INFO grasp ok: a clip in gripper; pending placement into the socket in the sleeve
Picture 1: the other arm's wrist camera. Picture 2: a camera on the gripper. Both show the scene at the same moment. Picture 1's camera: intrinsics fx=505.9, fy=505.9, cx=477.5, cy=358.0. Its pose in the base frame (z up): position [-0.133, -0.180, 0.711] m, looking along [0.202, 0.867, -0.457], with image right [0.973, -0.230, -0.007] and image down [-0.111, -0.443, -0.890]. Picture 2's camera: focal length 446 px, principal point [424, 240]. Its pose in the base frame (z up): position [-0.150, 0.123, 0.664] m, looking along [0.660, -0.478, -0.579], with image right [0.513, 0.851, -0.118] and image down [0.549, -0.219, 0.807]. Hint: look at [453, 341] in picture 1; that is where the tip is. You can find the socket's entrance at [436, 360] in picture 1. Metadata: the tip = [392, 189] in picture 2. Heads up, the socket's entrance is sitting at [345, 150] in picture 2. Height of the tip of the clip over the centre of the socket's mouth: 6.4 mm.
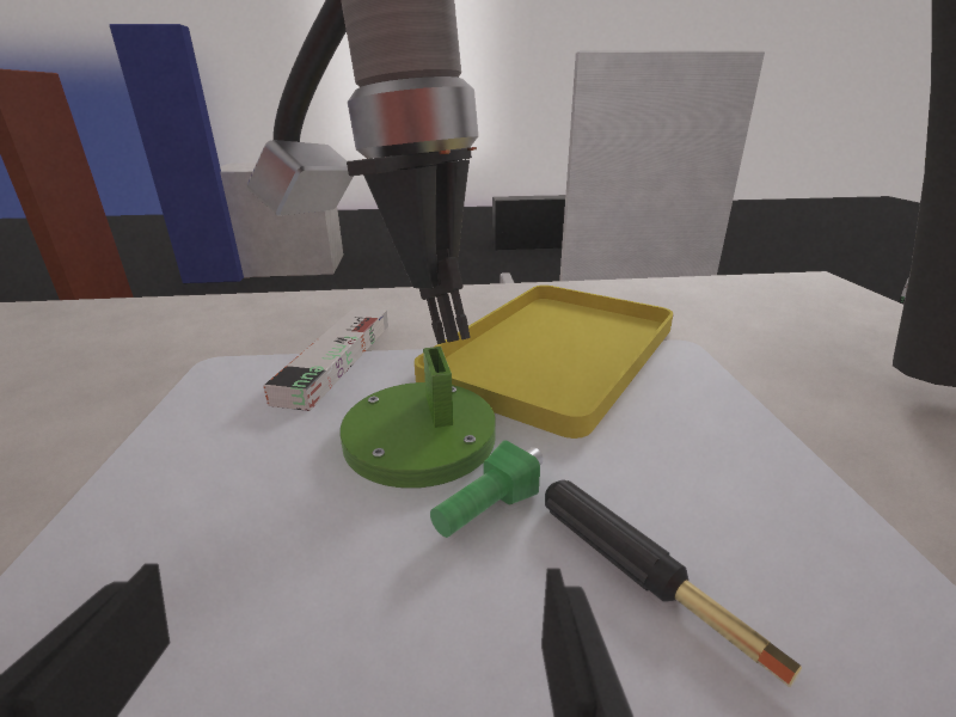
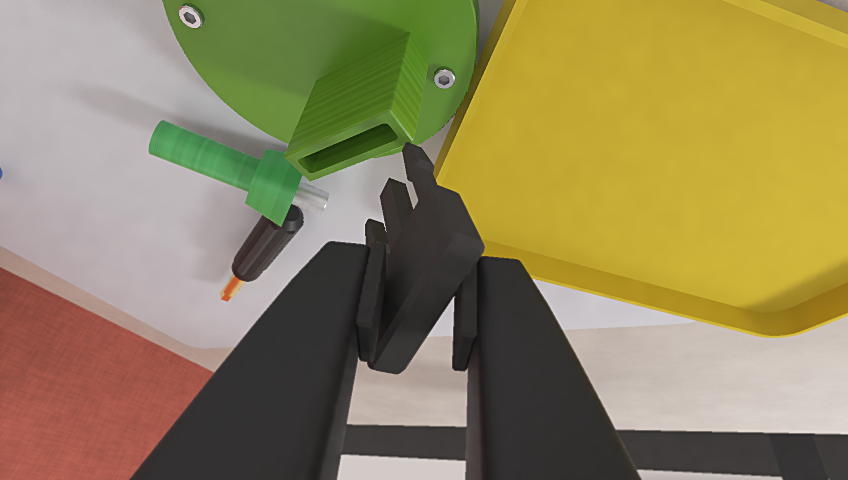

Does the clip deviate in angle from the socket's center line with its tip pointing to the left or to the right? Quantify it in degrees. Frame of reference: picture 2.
Left, 10°
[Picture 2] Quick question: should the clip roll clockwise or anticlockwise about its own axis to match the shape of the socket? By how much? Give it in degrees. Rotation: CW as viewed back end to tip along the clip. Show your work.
Across its tip, its midline runs from [384, 186] to [400, 192]
Matched to the socket, that would run from [387, 182] to [397, 195]
So it's rolled about 31° anticlockwise
Final answer: Clockwise, 31°
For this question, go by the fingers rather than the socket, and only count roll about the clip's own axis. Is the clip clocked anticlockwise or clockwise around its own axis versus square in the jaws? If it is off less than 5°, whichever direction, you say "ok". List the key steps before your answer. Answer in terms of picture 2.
Across its tip, its midline runs from [384, 186] to [400, 192]
Square in the fingers, that would run from [383, 189] to [401, 189]
So it's rolled about 23° clockwise
Final answer: Clockwise
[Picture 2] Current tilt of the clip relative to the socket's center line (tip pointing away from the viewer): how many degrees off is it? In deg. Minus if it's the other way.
+23
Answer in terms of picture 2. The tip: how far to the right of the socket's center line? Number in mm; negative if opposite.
+13.2
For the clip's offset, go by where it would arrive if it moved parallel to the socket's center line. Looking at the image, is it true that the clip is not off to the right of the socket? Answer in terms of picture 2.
No
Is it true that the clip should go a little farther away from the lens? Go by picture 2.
No
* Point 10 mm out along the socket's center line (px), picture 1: [435, 343]
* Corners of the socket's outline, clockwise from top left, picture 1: [427, 349], [437, 348], [446, 371], [435, 372]
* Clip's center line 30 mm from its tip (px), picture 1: [440, 287]
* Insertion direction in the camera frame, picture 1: [0.01, 0.89, 0.46]
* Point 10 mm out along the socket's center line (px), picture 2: [335, 180]
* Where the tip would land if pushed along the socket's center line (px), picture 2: [396, 170]
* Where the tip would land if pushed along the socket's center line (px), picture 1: [453, 351]
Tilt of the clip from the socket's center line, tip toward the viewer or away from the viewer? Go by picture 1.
Toward
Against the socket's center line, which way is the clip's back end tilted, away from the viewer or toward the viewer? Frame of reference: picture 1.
Away
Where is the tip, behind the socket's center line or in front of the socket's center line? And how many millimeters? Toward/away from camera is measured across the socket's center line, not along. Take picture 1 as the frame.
Behind, 9.3 mm
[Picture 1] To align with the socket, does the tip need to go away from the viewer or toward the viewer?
Toward
